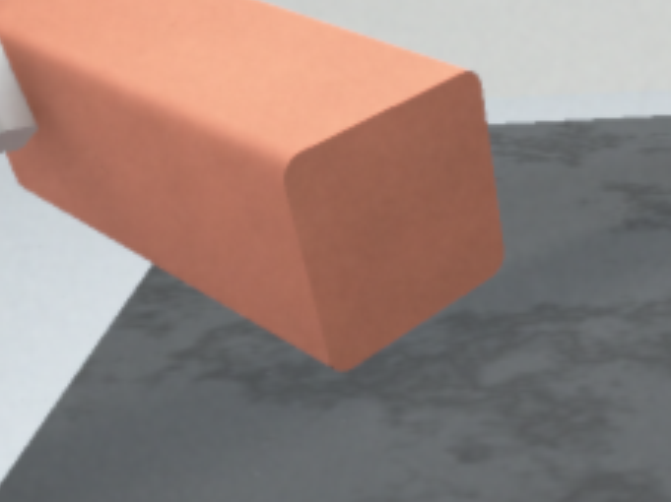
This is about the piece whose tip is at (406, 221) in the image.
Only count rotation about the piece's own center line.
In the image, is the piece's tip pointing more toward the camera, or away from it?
Toward
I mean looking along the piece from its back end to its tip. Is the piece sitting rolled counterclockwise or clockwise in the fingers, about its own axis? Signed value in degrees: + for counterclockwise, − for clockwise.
-13
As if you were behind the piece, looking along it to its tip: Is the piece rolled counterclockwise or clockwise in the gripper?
Clockwise
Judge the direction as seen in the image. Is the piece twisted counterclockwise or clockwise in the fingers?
Counterclockwise
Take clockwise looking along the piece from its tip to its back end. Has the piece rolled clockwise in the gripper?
No
